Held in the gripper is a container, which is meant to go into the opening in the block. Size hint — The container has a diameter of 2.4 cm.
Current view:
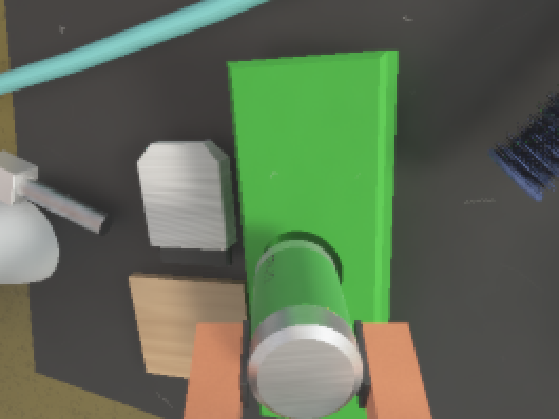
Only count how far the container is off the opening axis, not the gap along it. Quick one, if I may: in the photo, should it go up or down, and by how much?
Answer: Down, 1 mm
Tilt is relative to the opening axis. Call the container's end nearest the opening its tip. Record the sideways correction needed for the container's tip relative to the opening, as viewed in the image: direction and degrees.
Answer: Right, 17.4°
